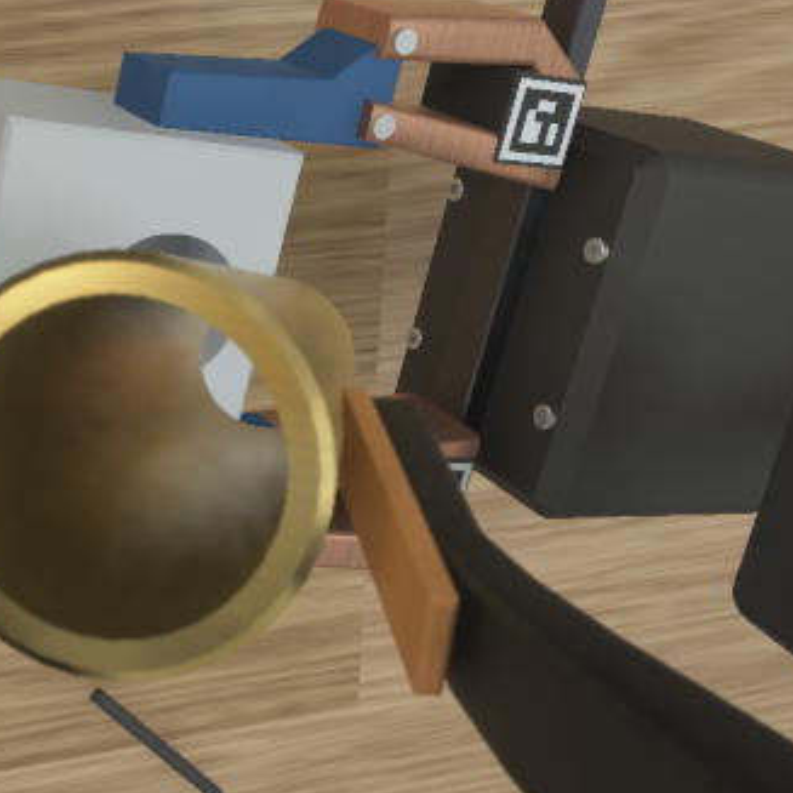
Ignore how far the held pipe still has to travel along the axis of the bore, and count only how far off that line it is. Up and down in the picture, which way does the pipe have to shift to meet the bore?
Down
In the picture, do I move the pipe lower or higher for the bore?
Move it lower in the picture.
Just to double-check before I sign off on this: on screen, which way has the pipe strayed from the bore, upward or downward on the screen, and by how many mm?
Upward, 4 mm
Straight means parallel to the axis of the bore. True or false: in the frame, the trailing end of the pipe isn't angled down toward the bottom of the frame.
True
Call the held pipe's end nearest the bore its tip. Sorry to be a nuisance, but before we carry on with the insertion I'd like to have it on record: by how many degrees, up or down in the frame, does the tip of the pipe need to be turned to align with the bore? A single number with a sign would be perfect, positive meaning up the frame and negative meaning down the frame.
+19.4°
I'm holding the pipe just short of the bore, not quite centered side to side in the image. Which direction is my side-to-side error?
Rightward.
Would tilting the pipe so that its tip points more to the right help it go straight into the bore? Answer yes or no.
no
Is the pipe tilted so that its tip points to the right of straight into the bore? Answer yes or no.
yes
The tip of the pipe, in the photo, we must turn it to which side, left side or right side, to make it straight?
left
